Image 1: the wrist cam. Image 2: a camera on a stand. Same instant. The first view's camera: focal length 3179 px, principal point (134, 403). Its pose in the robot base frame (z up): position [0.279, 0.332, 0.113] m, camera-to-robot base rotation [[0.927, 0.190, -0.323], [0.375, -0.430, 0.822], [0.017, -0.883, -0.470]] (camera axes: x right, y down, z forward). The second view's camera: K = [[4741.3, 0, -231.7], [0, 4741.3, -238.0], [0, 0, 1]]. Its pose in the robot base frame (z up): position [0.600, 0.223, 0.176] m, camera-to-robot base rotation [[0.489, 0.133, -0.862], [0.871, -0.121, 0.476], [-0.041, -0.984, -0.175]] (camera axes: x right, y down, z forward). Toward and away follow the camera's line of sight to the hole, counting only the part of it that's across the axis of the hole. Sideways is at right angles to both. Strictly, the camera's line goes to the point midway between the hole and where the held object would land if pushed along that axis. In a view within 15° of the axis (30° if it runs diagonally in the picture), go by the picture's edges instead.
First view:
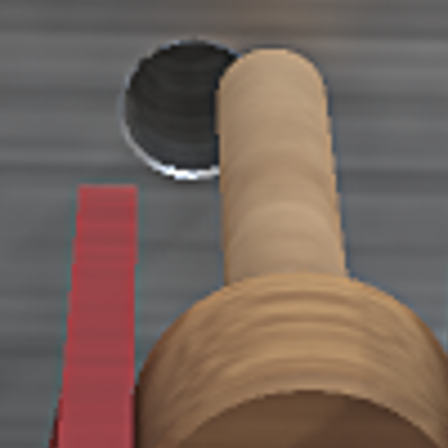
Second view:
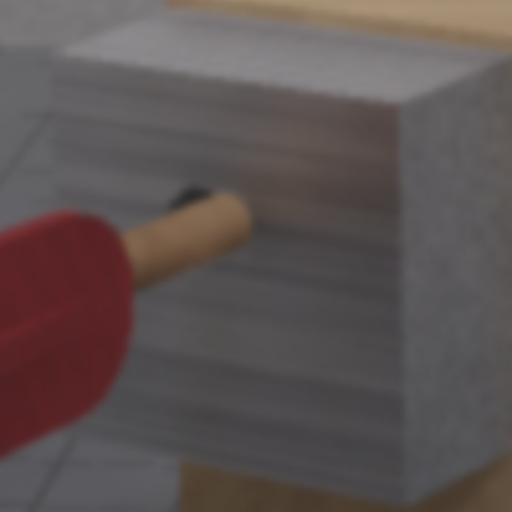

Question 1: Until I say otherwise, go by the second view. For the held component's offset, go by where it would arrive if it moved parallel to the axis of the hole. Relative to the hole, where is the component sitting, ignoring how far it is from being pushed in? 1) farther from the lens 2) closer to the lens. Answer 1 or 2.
2

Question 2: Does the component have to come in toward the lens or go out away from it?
out

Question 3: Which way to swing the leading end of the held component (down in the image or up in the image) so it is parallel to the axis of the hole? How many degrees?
0°
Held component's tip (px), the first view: (271, 99)
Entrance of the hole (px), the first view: (193, 109)
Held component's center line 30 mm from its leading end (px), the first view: (292, 365)
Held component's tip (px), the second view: (227, 222)
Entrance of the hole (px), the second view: (199, 224)
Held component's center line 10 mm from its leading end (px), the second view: (169, 246)
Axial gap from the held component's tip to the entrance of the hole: 1 mm
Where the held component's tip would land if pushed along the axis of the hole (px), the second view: (233, 219)
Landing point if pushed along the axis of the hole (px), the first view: (270, 91)
